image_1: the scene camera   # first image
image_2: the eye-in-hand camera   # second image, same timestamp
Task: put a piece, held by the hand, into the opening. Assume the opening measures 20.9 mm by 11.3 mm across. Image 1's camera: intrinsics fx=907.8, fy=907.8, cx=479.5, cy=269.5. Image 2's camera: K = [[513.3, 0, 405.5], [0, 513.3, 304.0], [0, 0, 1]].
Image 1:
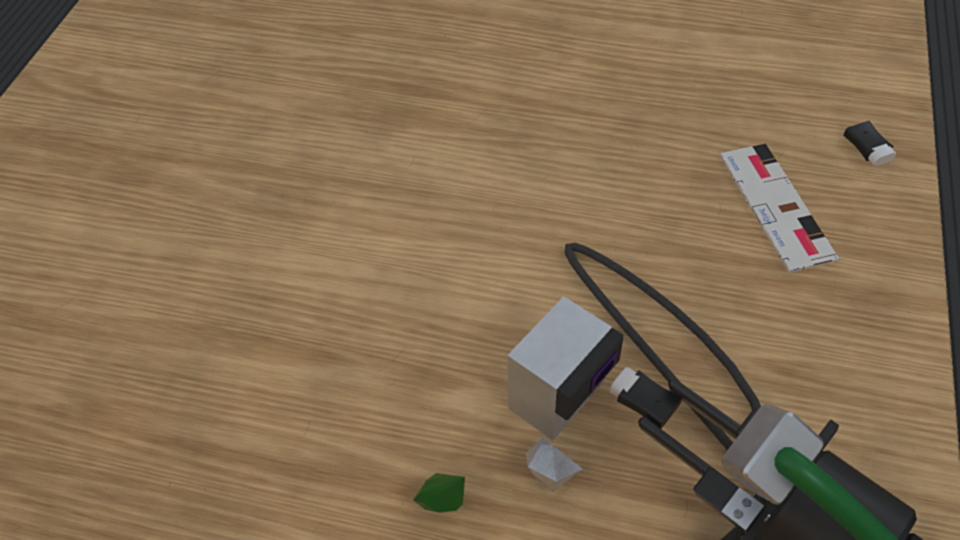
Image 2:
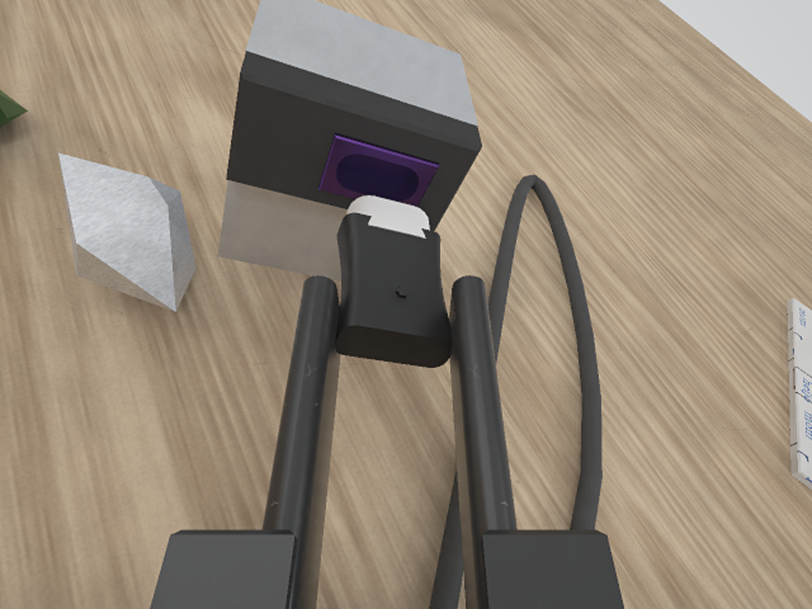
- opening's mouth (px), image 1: (604, 372)
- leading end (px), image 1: (618, 379)
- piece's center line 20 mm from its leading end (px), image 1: (645, 396)
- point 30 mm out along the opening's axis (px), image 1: (644, 399)
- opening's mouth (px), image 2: (377, 178)
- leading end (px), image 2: (387, 216)
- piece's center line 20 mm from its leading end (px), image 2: (391, 277)
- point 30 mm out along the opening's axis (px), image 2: (380, 267)
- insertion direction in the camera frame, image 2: [-0.05, -0.78, 0.62]
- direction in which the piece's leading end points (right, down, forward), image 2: [-0.06, -0.78, 0.62]
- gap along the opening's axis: 8.3 mm
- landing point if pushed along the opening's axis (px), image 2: (386, 194)
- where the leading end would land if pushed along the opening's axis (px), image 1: (607, 372)
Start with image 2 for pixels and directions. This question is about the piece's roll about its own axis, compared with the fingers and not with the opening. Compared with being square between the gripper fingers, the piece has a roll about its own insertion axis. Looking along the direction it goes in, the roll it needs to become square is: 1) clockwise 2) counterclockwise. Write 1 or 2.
2
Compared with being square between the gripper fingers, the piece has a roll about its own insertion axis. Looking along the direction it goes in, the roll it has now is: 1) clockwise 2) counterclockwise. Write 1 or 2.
1
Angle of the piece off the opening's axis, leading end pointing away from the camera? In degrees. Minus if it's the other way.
0
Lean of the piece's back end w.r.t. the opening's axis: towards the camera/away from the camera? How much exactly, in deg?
0°
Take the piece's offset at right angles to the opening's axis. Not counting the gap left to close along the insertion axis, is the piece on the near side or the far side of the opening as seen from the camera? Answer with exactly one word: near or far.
far
